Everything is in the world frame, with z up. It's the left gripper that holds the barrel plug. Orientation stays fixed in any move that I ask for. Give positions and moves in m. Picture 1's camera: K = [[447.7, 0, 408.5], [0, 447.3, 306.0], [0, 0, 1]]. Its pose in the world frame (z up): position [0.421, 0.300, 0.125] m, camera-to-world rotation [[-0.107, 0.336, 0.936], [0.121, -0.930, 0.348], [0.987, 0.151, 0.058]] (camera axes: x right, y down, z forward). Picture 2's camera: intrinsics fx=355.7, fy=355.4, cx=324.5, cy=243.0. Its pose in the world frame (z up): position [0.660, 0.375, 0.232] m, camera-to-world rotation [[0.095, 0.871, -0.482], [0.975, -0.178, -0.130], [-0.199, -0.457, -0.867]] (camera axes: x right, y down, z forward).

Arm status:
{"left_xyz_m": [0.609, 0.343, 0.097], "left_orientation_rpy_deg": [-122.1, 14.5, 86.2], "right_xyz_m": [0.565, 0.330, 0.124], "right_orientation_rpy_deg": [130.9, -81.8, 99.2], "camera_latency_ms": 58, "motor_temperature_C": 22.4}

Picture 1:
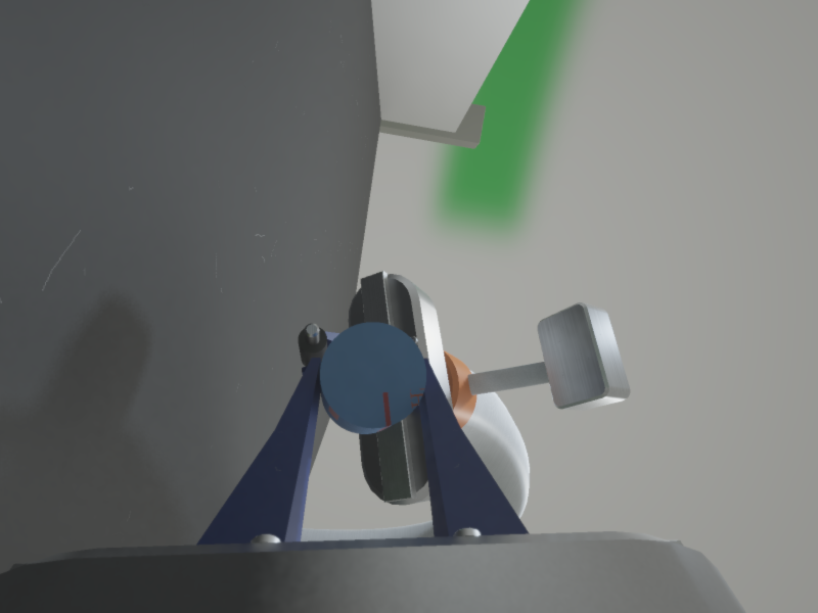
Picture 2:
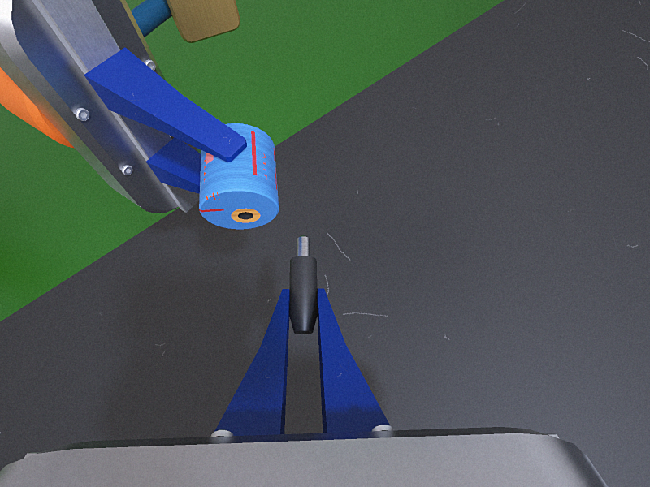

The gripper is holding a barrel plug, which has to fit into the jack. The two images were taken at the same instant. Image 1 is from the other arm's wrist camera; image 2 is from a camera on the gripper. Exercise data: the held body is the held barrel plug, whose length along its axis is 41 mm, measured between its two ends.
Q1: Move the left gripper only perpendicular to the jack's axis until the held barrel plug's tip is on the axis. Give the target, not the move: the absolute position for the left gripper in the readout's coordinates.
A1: [0.610, 0.324, 0.116]
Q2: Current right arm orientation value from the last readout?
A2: [130.9, -81.8, 99.2]
